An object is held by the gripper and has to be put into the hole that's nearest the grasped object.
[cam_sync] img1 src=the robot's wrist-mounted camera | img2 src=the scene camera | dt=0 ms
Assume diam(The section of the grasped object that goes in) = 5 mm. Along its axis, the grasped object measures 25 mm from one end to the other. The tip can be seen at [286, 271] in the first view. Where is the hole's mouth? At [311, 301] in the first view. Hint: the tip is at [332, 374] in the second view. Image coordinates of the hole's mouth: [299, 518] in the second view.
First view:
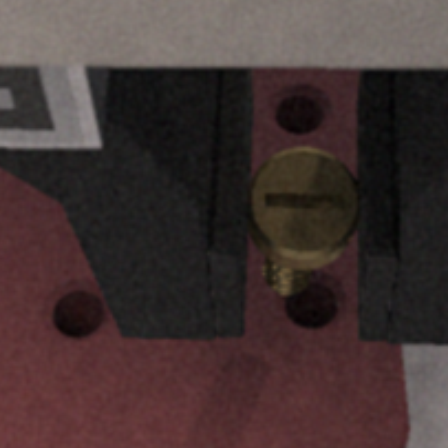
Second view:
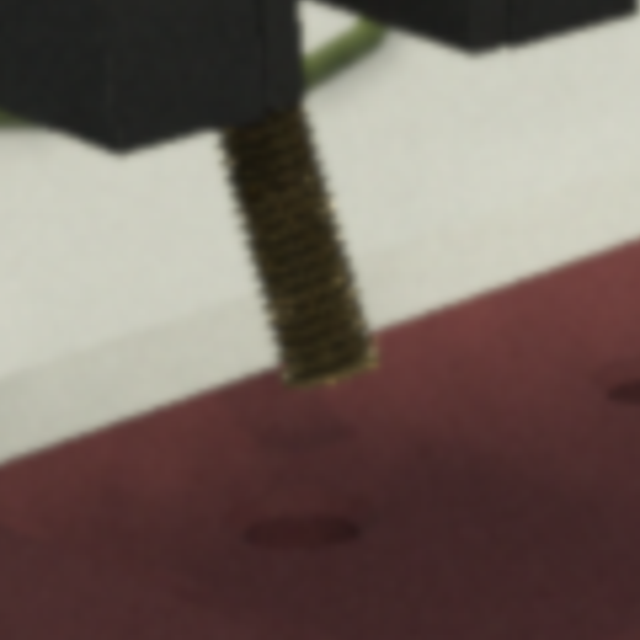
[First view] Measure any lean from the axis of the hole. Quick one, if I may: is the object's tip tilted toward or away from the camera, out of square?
Away
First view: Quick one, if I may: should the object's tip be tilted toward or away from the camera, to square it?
Toward
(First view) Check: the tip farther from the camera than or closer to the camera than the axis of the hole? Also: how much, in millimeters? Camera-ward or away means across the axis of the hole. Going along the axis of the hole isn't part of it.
0.2 mm closer
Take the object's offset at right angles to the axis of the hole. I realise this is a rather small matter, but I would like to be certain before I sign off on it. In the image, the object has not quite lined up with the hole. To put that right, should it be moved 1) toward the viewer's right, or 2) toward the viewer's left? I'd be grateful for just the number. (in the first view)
1
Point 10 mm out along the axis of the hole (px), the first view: [312, 252]
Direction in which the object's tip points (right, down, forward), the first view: [0.01, 0.23, 0.97]
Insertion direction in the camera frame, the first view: [0.06, 0.50, 0.87]
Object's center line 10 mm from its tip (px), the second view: [275, 173]
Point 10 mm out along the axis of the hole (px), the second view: [289, 323]
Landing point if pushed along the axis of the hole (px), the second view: [338, 503]
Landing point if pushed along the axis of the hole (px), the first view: [286, 302]
